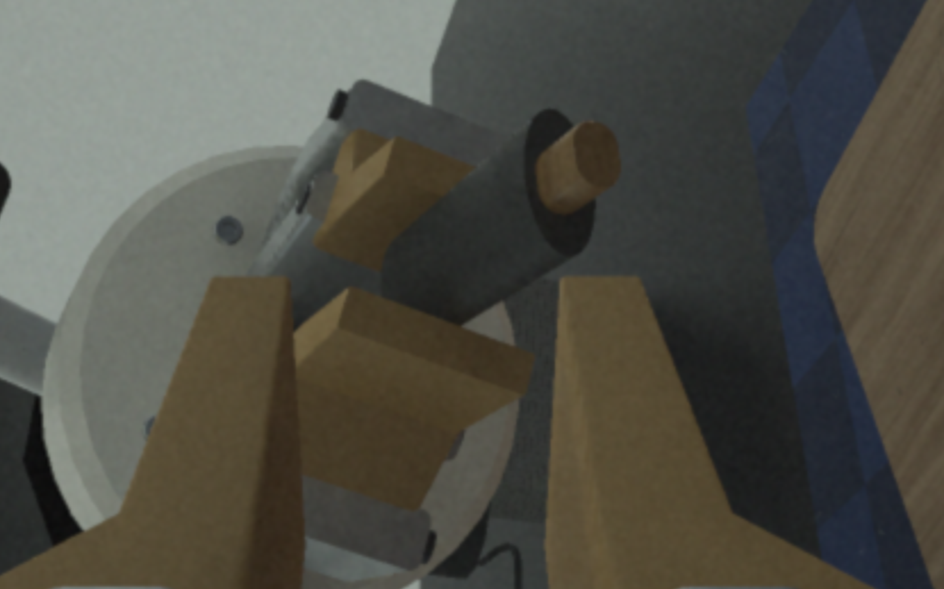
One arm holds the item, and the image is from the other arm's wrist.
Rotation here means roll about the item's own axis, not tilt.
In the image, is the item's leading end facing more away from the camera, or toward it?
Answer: toward
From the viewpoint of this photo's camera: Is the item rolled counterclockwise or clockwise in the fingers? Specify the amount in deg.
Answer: 22° counterclockwise
